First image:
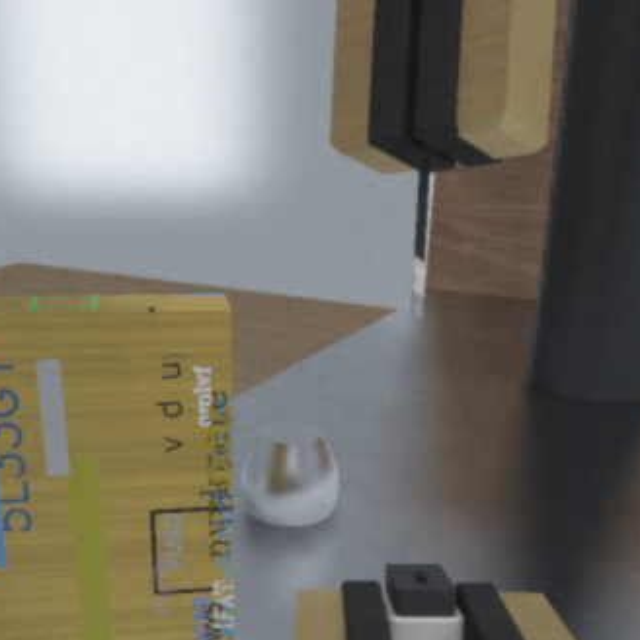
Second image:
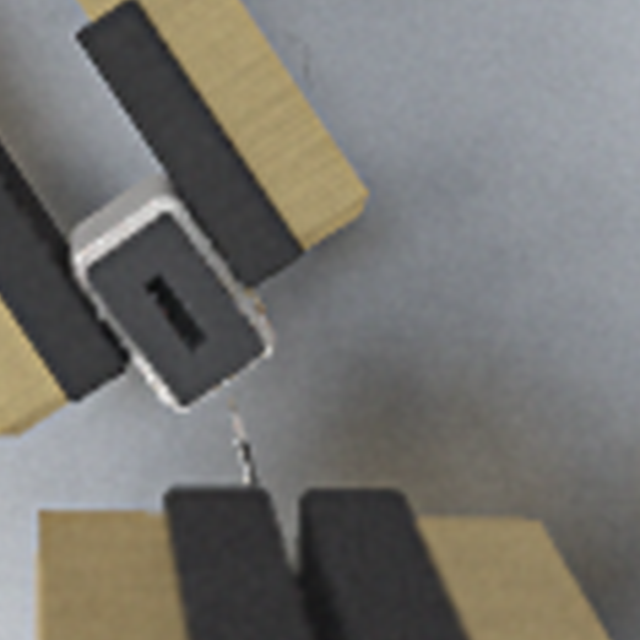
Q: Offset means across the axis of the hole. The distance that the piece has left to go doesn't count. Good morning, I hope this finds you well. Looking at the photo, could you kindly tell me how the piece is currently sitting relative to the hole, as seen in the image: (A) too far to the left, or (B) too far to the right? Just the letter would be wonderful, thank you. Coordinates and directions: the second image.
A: B
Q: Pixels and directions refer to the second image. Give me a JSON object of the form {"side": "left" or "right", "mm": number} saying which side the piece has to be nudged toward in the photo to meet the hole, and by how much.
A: {"side": "left", "mm": 2.5}
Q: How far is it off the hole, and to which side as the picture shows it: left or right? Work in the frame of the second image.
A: 2.5 mm to the right
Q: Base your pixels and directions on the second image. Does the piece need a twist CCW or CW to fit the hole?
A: It needs a 22° twist CCW.
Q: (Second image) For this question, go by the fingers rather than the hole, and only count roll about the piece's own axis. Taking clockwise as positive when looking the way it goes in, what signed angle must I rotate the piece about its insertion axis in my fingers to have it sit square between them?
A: 15°
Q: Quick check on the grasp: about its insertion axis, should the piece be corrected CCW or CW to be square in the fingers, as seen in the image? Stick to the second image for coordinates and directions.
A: CW
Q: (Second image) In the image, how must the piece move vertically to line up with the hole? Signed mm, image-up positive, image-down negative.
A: +0.9 mm
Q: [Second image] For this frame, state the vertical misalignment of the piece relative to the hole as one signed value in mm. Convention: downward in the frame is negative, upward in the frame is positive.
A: -0.9 mm
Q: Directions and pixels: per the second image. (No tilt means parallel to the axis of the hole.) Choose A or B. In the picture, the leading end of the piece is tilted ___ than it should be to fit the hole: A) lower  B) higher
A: B
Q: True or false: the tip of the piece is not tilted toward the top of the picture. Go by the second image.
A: False
